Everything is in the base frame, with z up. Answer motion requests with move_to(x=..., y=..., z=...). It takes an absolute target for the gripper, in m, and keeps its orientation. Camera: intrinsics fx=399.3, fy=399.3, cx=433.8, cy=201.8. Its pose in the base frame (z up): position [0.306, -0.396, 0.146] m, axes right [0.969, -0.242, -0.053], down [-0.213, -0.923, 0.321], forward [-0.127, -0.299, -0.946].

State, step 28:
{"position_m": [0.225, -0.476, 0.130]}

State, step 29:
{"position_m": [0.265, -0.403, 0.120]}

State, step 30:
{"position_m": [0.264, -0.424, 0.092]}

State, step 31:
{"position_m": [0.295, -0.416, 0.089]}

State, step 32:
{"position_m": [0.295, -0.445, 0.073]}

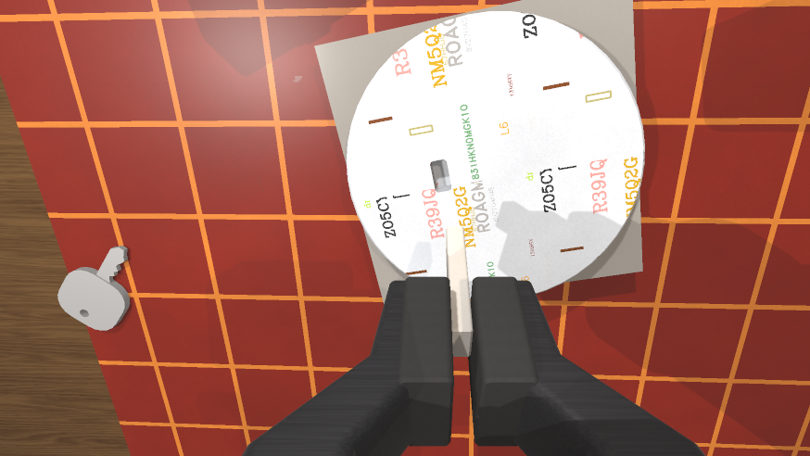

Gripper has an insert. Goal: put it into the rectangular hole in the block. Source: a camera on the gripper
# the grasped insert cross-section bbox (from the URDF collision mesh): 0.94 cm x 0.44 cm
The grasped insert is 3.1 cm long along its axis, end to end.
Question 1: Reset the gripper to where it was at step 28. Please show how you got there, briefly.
Now at [0.295, -0.445, 0.073]
Move by [-0.070, -0.031, 0.057]
x: 0.295 - 0.070 = 0.225
y: -0.445 - 0.031 = -0.476
z: 0.073 + 0.057 = 0.130
=> move_to(x=0.225, y=-0.476, z=0.130)
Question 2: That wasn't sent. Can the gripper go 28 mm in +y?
move_to(x=0.295, y=-0.417, z=0.073)
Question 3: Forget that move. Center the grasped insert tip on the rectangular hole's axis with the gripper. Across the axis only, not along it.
move_to(x=0.293, y=-0.434, z=0.073)
